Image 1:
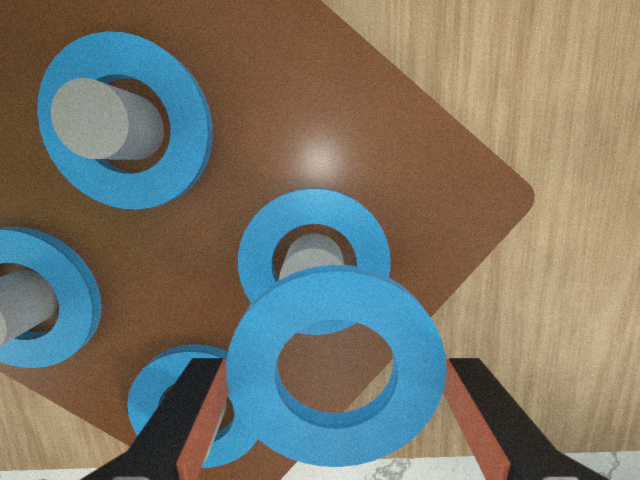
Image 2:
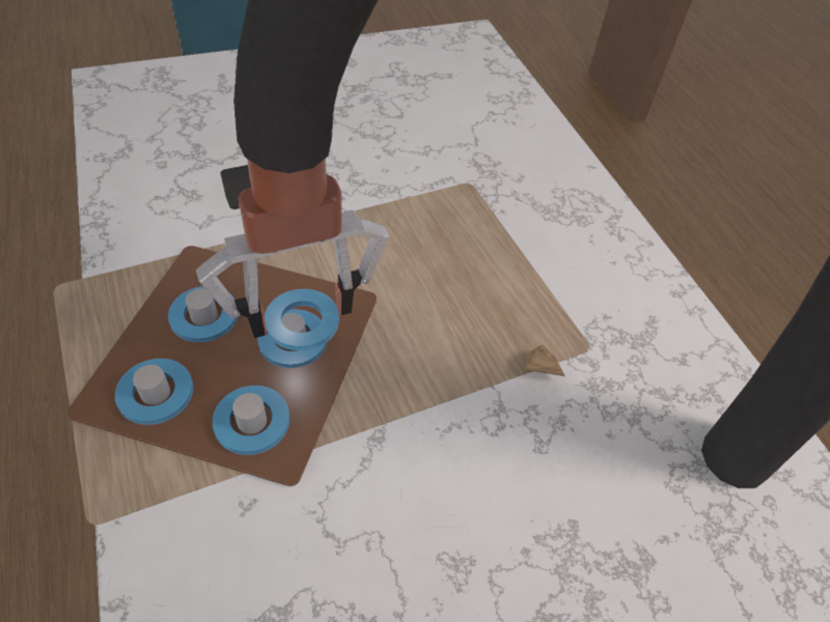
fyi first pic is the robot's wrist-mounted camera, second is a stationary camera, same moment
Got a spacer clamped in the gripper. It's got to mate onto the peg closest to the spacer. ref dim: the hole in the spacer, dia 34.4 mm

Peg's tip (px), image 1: (313, 281)
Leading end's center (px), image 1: (335, 363)
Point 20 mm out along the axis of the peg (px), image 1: (311, 306)
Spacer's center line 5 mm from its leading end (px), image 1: (336, 373)
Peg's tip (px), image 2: (290, 323)
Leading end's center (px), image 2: (302, 321)
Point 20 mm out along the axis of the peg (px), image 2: (289, 309)
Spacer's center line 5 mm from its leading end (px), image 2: (301, 317)
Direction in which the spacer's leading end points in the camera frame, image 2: [-0.05, 0.63, 0.77]
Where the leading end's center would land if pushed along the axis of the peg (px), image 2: (304, 336)
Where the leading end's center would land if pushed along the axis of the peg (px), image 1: (332, 327)

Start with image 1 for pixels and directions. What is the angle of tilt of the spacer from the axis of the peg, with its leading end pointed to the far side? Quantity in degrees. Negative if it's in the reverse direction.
+1

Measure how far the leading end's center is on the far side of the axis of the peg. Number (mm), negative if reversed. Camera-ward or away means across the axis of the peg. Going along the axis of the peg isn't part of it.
+17.7

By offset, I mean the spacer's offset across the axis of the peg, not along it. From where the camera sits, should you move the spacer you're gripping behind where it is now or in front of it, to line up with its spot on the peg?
In front

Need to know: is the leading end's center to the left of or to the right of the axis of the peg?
Right

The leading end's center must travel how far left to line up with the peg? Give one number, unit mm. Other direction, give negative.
+6.5

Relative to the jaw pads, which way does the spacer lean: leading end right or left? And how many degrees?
0°
